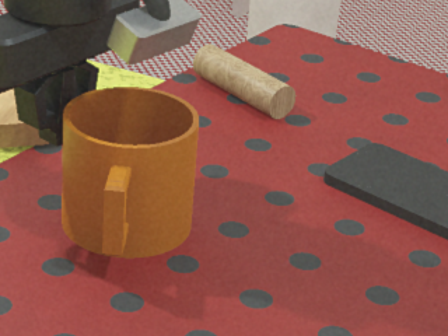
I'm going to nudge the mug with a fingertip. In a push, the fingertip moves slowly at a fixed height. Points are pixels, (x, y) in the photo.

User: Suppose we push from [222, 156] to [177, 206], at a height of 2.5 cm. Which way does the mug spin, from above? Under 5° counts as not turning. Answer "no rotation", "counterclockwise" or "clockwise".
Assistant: clockwise
